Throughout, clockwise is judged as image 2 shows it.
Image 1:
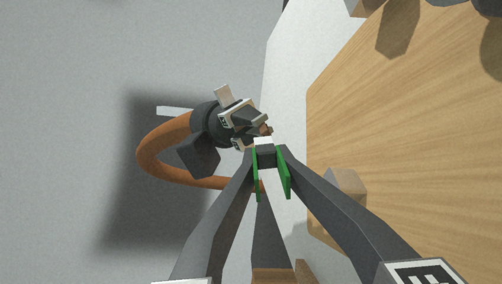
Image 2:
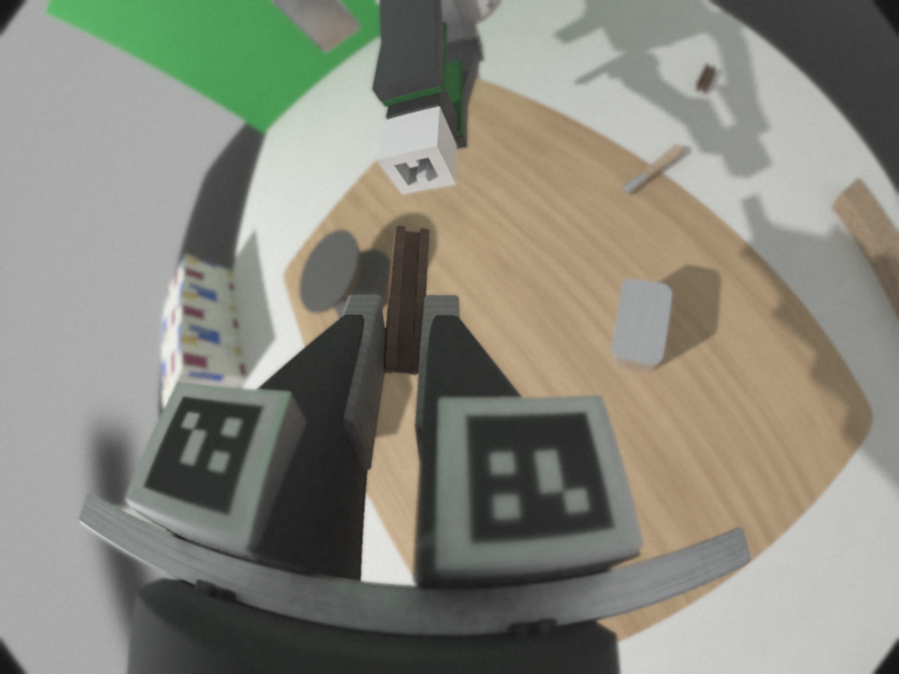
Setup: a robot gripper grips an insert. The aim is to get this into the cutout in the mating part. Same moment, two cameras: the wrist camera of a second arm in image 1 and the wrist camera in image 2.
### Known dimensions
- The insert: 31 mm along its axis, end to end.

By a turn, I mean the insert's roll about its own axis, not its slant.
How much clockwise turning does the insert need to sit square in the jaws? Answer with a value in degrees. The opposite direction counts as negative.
-14

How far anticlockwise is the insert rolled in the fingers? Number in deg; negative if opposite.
-14
